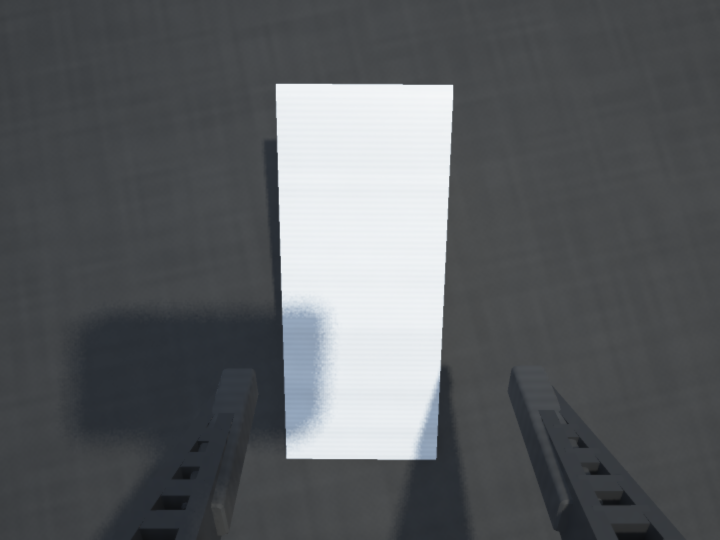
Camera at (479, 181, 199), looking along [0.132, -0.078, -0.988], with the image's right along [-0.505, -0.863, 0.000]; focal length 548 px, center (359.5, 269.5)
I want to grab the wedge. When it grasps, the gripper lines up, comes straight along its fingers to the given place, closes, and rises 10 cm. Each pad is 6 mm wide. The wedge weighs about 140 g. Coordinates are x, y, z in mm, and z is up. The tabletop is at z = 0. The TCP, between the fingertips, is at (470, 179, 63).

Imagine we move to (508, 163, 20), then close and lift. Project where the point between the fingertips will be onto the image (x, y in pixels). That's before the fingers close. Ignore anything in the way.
(361, 250)

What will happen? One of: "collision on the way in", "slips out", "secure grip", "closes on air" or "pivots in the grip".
secure grip
